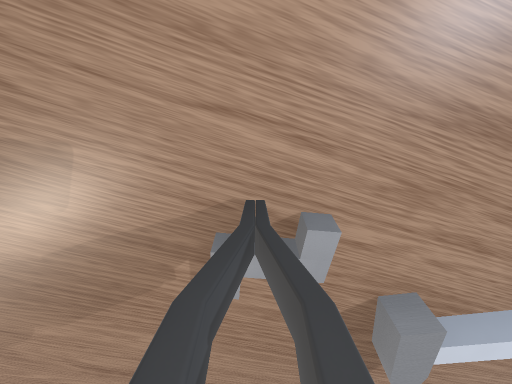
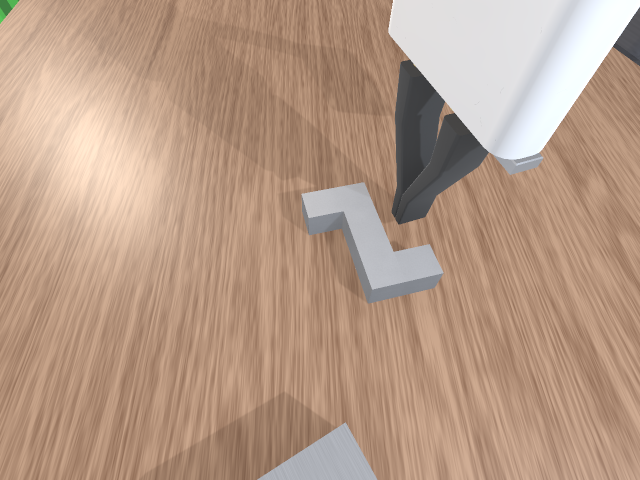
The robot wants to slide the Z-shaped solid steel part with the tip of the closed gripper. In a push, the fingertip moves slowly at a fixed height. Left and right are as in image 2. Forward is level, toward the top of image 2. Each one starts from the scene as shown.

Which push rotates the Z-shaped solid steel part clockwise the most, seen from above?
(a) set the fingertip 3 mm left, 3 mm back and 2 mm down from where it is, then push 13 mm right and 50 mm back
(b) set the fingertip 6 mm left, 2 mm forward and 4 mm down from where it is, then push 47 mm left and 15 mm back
(a)
